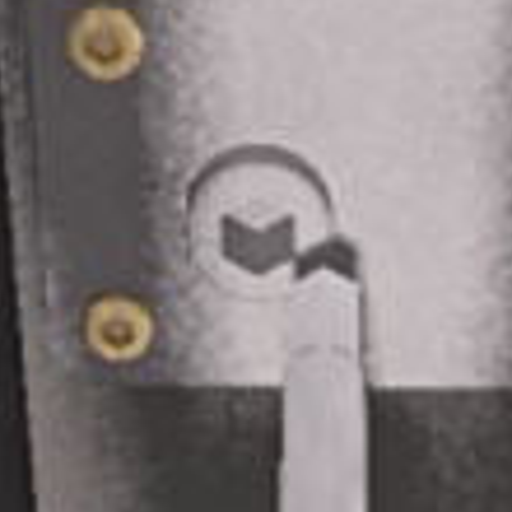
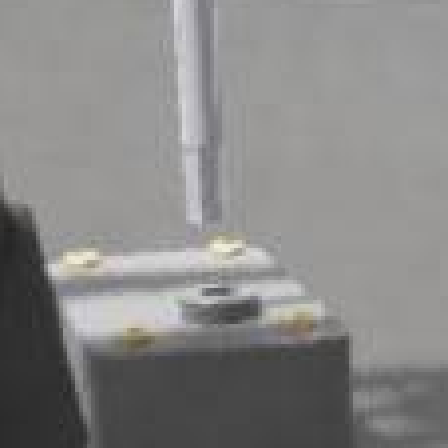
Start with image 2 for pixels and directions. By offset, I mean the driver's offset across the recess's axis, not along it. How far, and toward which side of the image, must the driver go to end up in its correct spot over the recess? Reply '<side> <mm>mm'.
right 0.7mm

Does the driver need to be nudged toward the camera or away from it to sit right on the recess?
Toward it

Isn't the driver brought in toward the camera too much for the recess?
No
